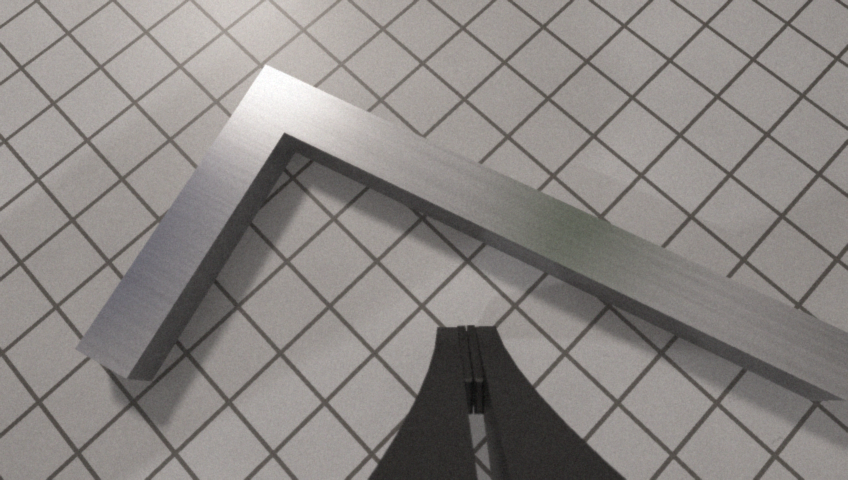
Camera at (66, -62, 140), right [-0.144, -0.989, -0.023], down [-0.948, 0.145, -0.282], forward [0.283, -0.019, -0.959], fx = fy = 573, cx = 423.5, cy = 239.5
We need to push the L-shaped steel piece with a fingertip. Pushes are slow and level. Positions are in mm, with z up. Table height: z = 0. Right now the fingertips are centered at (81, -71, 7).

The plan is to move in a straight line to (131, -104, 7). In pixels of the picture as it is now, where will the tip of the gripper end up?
(561, 123)

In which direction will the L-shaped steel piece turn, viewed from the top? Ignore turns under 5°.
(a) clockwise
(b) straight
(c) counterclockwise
c
